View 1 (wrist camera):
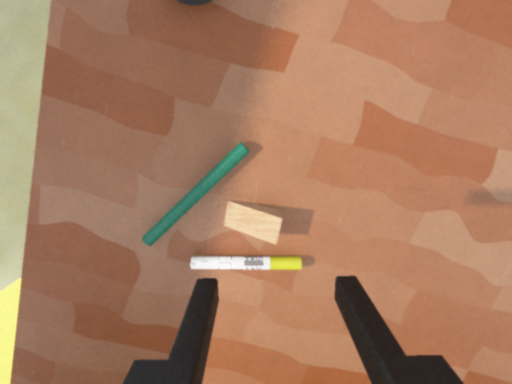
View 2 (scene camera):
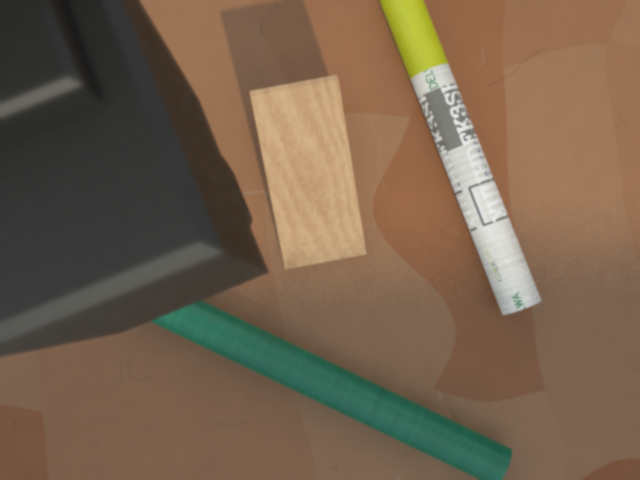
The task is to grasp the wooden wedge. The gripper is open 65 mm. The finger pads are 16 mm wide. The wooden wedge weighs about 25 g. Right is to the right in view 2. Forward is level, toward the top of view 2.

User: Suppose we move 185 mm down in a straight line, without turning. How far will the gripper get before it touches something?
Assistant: All the way
